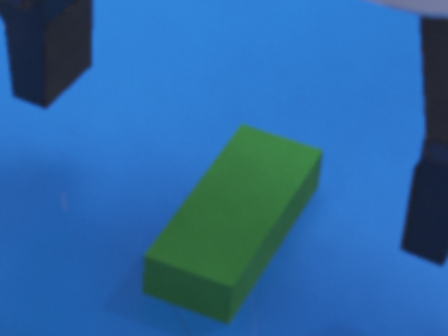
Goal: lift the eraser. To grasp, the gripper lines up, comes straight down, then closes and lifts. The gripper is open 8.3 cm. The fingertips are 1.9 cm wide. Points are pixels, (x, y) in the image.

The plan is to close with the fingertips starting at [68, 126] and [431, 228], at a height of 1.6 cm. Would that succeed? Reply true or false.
false
